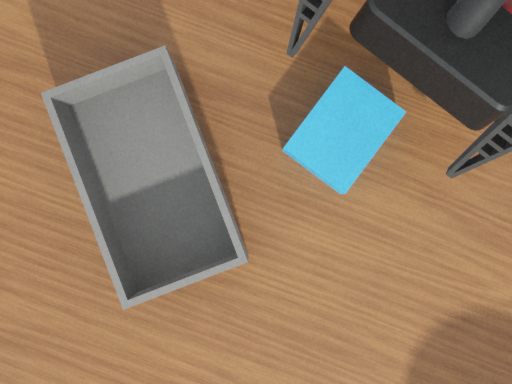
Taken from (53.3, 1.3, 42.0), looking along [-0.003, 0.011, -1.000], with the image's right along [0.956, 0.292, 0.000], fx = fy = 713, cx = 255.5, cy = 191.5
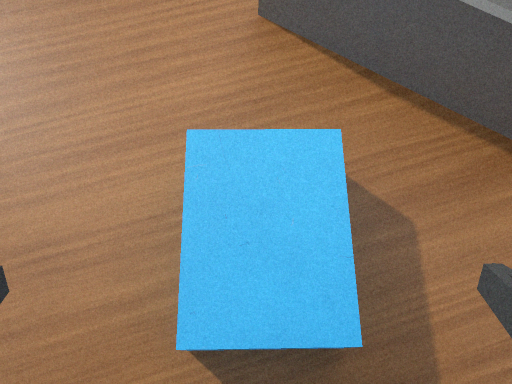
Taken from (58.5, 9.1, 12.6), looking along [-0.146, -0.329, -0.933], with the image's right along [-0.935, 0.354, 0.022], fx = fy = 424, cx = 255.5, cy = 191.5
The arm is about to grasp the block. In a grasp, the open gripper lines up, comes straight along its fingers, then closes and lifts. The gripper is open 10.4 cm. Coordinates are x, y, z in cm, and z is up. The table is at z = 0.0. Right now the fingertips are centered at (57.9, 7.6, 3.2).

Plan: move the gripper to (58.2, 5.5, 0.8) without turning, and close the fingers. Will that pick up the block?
Yes
